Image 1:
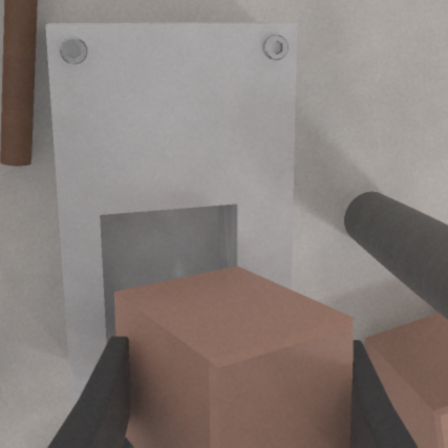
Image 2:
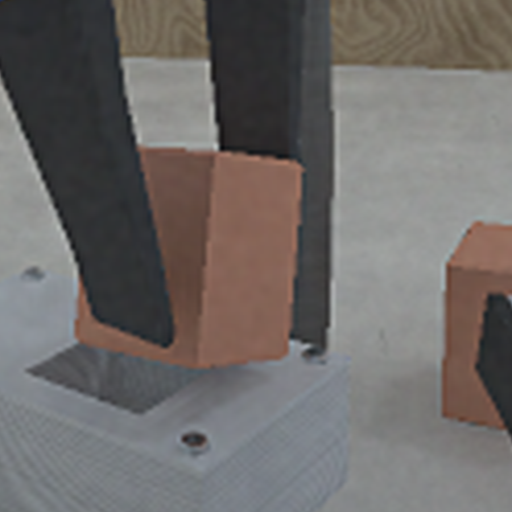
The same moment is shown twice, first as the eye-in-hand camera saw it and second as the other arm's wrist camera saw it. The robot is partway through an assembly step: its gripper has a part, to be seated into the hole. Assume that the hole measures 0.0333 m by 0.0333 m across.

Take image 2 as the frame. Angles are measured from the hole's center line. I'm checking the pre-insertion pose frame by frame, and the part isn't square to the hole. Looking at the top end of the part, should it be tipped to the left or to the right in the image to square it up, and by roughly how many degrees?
To the left, about 7°
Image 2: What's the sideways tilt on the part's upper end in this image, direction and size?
Right, 7°
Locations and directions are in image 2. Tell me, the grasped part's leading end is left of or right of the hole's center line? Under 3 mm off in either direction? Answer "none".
right
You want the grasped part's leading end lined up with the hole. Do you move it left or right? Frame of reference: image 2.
left
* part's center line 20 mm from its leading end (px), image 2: (188,258)
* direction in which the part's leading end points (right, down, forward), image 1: [-0.54, -0.10, 0.84]
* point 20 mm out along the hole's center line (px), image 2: (125,280)
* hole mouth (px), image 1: (172,274)
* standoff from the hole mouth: 7.0 mm
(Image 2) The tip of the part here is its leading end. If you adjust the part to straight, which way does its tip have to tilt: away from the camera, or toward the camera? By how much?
Away from the camera, 17 degrees
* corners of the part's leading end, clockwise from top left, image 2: (81,343), (168,337), (279,360), (195,369)
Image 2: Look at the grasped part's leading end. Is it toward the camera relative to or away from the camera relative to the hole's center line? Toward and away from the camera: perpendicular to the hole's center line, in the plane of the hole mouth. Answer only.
toward
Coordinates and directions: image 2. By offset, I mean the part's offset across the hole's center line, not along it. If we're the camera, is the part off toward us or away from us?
toward us
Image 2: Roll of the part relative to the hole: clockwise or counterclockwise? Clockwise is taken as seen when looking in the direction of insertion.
clockwise
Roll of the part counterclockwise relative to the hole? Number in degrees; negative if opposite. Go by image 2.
-2
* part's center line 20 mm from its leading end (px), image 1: (223,375)
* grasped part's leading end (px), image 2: (180,351)
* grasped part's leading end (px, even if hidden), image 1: (178,342)
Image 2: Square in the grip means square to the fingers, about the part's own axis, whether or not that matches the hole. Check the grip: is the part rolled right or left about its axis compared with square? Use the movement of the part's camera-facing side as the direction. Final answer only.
right
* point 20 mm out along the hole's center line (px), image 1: (188,310)
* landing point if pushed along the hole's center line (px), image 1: (173,328)
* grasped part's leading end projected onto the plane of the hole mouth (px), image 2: (181,381)
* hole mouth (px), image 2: (128,363)
